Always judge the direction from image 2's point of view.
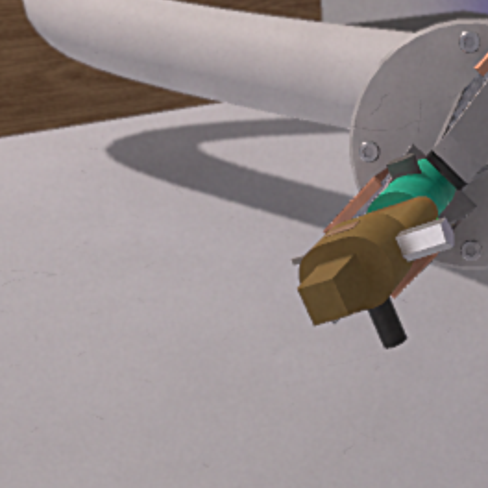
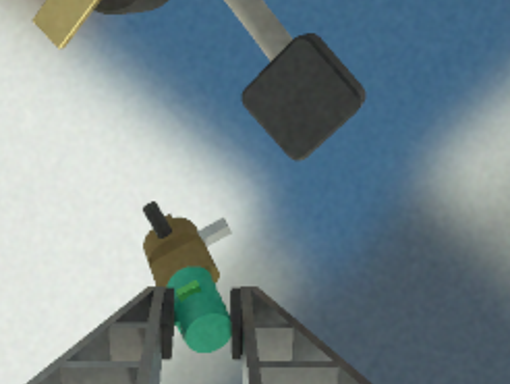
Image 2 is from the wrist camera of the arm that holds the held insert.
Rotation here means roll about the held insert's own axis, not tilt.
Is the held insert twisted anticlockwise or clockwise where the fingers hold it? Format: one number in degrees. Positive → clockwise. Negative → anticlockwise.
-25.9
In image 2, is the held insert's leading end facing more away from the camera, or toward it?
away
